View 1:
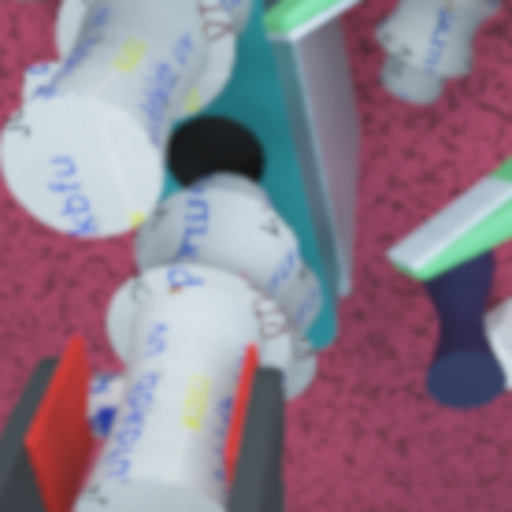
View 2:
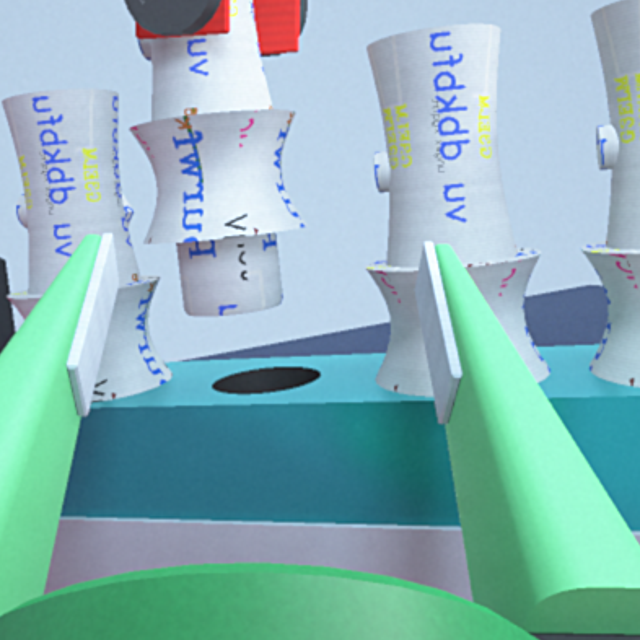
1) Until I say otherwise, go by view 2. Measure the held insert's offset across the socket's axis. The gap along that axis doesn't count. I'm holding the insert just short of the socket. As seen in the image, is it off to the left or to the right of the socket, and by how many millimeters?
To the left, 5.5 mm
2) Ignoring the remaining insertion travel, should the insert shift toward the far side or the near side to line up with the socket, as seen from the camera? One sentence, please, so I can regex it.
It should shift toward the far side.
